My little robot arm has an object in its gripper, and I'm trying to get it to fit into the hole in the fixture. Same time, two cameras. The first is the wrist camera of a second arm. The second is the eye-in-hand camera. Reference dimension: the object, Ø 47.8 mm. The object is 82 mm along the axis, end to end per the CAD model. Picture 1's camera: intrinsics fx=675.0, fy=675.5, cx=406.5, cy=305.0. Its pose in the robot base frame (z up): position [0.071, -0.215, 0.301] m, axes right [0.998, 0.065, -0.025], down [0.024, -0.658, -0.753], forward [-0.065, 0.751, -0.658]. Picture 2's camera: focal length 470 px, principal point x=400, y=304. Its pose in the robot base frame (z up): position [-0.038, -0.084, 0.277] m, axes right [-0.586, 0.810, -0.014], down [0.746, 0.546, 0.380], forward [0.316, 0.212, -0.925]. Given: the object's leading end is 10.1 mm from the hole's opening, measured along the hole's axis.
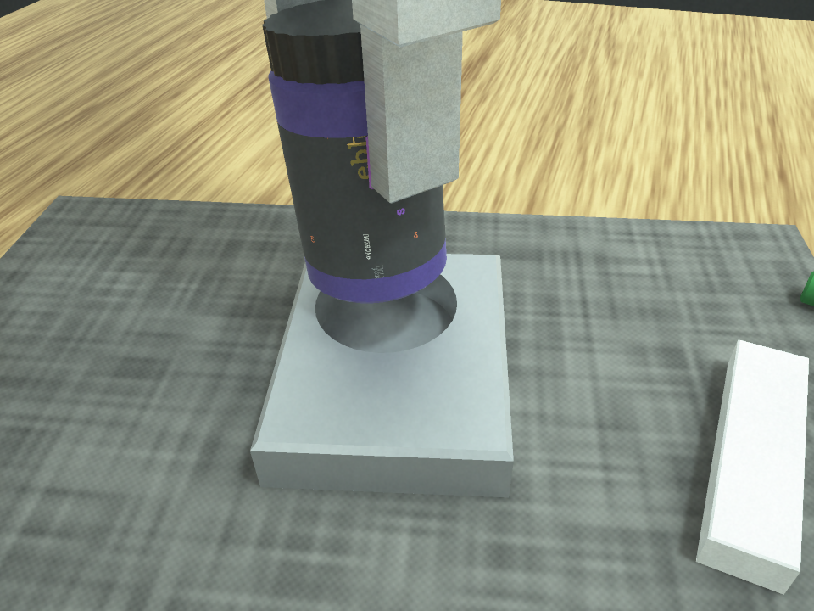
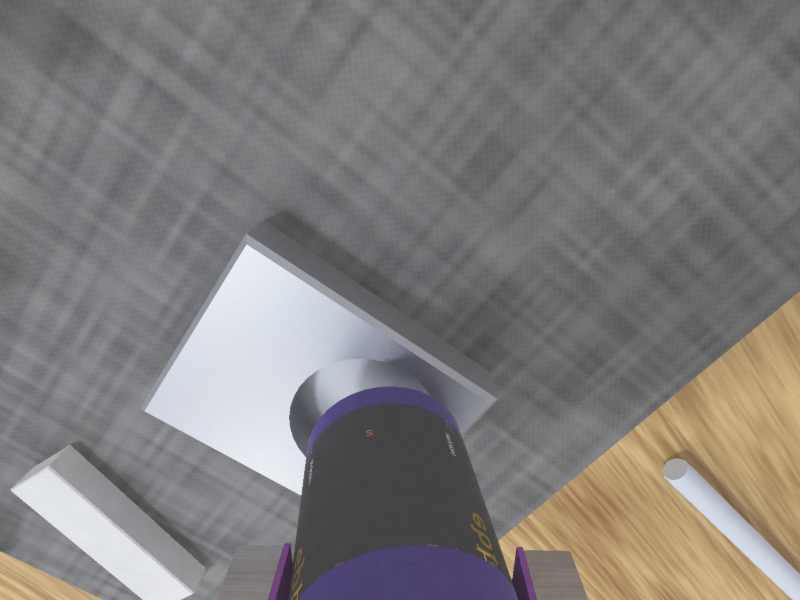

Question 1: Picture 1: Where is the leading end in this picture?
x=377, y=266
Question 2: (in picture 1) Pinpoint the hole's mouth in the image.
x=386, y=302
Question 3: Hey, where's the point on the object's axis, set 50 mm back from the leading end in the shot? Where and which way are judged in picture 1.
x=359, y=126
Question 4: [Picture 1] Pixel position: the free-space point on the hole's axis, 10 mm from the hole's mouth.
x=384, y=280
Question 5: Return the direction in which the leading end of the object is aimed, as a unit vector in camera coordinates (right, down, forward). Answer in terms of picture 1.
[0.08, 0.81, 0.58]
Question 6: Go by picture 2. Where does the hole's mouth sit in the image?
x=363, y=423
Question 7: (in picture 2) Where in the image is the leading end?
x=385, y=448
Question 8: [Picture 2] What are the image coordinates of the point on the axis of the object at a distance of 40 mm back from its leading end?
x=397, y=561
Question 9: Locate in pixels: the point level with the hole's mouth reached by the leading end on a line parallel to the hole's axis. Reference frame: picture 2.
x=386, y=428
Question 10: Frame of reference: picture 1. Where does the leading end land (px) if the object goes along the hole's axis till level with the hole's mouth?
x=379, y=288
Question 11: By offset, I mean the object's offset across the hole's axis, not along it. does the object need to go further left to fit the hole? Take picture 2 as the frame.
yes
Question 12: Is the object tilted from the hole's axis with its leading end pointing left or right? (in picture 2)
left
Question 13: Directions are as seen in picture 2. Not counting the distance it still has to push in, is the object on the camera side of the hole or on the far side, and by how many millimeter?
On the far side, 0.9 mm.
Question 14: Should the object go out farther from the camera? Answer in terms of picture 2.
No
